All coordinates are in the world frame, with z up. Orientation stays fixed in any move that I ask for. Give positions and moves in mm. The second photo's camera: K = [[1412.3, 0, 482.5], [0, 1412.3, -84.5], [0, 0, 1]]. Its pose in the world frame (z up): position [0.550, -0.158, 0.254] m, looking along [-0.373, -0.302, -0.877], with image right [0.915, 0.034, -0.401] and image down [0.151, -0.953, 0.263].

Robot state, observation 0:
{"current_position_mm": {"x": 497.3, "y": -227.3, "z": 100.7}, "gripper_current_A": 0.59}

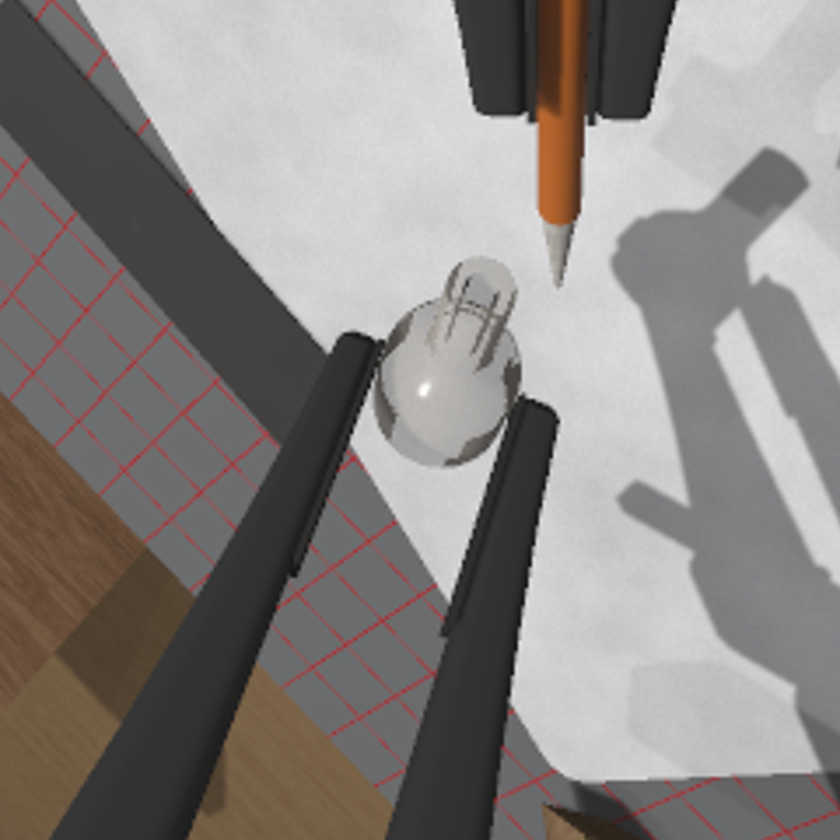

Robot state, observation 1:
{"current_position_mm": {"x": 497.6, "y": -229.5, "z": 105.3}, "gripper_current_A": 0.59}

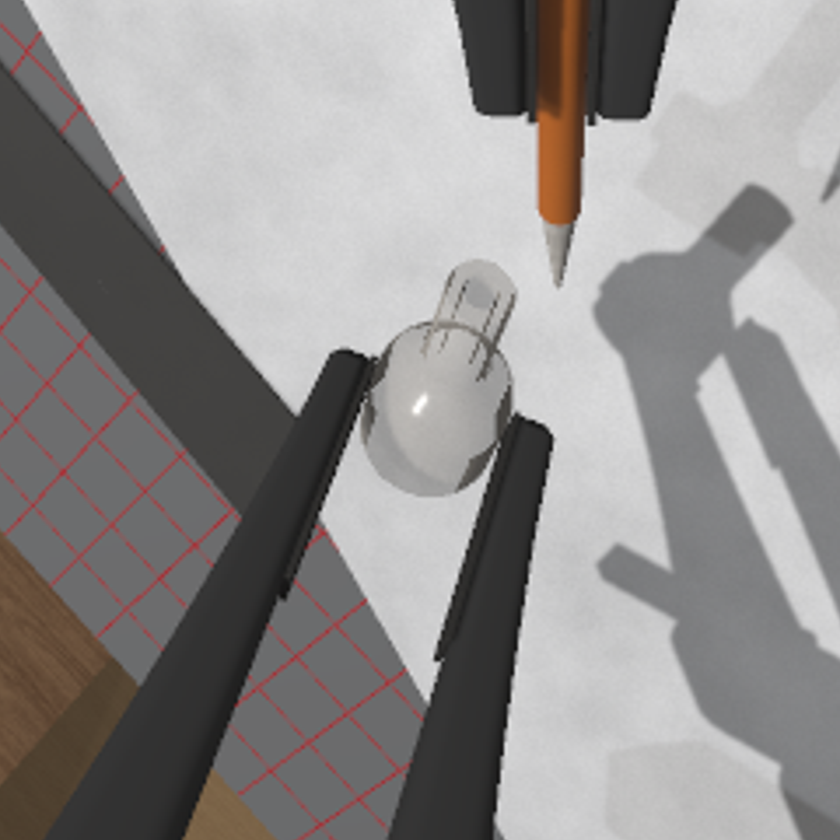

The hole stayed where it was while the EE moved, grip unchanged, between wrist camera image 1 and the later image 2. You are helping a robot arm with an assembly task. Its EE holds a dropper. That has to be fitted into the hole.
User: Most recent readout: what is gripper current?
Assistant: 0.59 A
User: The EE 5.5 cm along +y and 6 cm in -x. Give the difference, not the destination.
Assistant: {"x": -60.0, "y": 55.0, "z": 0.0}
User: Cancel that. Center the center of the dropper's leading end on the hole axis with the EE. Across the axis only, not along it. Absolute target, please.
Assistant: {"x": 488.3, "y": -228.1, "z": 110.2}
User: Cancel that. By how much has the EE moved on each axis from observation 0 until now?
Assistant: {"x": 0.3, "y": -2.2, "z": 4.6}
